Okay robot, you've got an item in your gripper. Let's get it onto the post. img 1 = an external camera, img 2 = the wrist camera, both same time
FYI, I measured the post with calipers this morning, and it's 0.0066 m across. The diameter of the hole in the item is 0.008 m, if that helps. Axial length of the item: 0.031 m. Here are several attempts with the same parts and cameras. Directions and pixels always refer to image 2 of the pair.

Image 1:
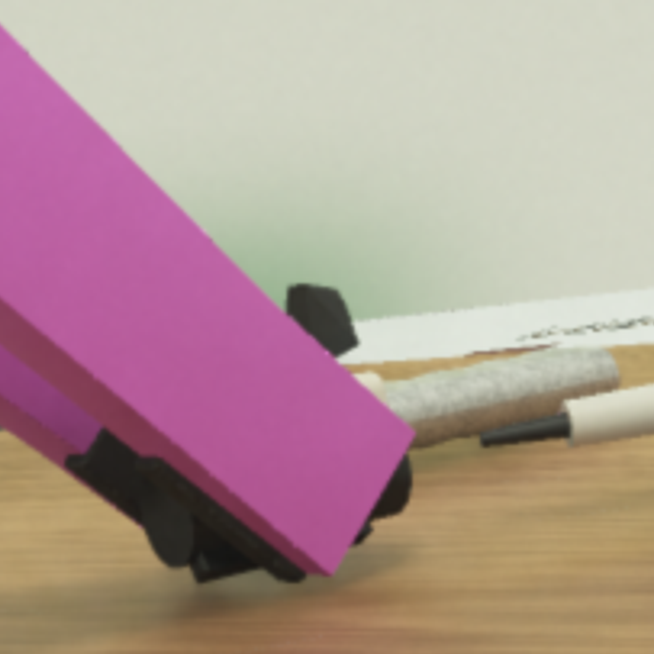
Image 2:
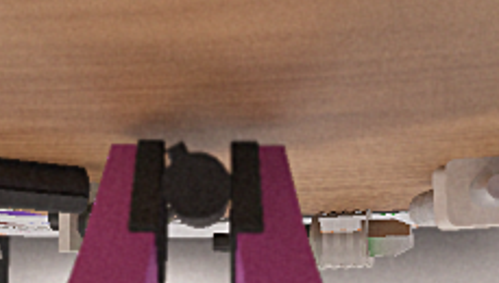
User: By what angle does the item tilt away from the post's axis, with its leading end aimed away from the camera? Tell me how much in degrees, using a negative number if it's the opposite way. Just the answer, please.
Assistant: 22
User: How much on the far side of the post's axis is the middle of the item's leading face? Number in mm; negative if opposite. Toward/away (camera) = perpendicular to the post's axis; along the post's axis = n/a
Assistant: 0.2
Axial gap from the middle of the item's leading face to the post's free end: 12.4 mm

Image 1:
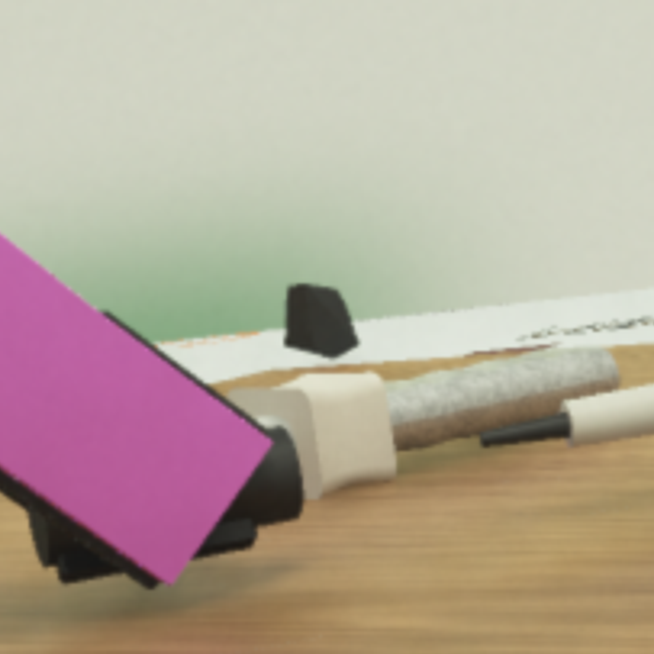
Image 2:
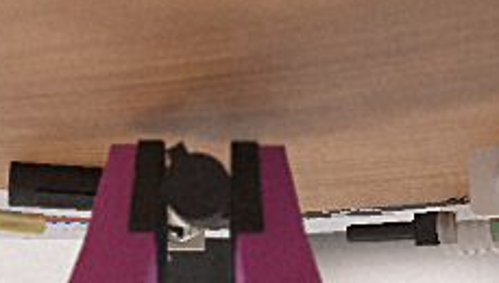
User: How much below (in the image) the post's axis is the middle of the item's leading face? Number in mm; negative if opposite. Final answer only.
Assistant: 0.1
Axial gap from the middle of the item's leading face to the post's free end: 24.1 mm

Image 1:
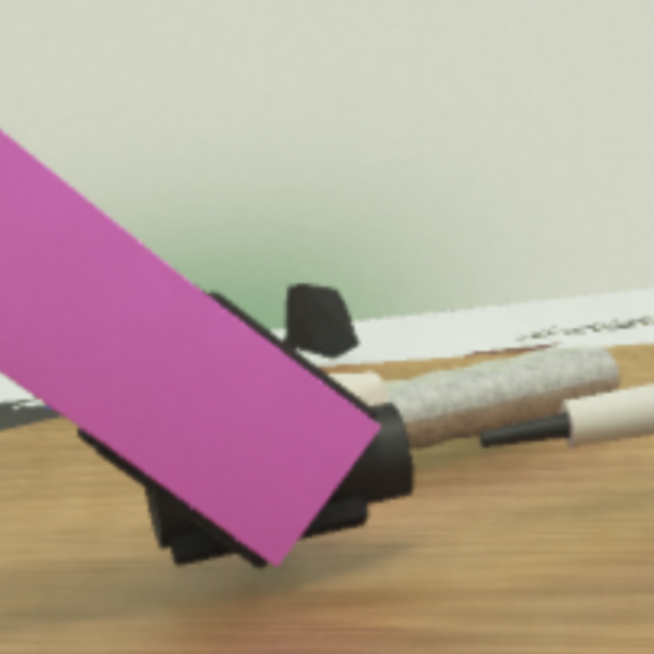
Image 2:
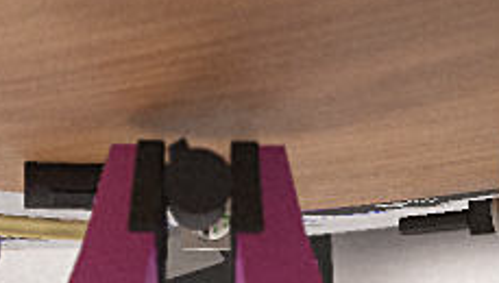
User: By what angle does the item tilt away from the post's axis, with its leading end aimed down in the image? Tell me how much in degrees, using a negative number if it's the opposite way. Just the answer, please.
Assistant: 2
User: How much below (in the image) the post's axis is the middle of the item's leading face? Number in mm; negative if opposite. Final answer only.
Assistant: 1.0
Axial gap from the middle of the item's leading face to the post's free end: 10.5 mm
